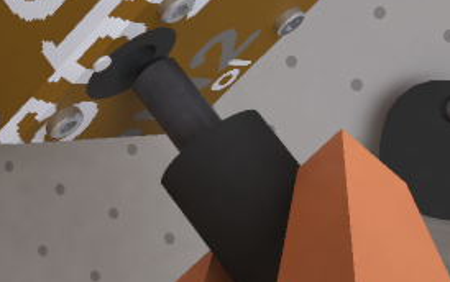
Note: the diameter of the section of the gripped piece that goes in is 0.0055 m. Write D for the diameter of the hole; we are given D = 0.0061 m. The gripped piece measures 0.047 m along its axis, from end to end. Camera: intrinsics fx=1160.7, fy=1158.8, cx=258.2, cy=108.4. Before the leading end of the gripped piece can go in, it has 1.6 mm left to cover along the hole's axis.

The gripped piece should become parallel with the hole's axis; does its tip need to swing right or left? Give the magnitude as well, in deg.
0°
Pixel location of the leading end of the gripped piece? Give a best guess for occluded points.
(149, 68)
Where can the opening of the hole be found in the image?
(131, 63)
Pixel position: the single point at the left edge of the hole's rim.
(108, 81)
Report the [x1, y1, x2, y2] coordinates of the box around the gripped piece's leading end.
[134, 56, 164, 80]
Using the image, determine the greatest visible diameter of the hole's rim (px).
58
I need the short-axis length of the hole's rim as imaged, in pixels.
21
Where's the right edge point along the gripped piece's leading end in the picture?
(163, 57)
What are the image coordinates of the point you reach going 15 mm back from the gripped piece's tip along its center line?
(233, 178)
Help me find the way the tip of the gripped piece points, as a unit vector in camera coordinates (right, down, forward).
[-0.60, -0.76, 0.27]
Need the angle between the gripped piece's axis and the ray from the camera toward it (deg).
69
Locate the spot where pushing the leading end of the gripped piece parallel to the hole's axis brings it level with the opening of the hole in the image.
(140, 57)
